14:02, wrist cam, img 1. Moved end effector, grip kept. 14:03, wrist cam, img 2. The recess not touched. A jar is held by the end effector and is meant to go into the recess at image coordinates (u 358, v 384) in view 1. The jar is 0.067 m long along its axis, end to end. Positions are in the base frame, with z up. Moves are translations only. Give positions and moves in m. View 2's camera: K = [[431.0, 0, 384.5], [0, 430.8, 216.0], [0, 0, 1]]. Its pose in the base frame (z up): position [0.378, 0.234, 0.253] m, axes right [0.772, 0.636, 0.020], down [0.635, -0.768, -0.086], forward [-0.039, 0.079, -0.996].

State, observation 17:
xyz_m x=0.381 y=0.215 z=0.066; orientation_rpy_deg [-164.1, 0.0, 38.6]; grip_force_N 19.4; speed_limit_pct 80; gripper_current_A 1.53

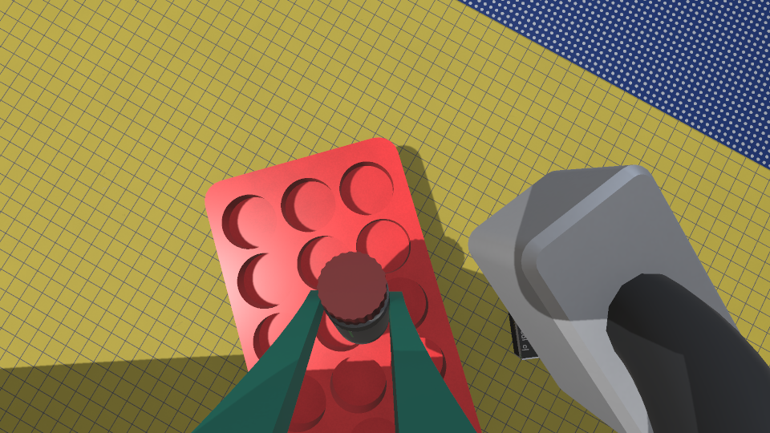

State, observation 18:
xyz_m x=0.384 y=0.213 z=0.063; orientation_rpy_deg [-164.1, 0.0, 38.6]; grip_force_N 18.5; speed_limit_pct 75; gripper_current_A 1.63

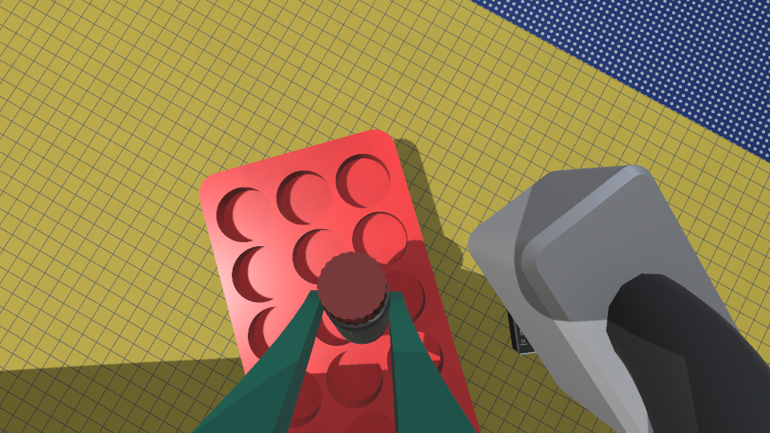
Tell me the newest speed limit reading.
75%

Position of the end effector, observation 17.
x=0.381 y=0.215 z=0.066
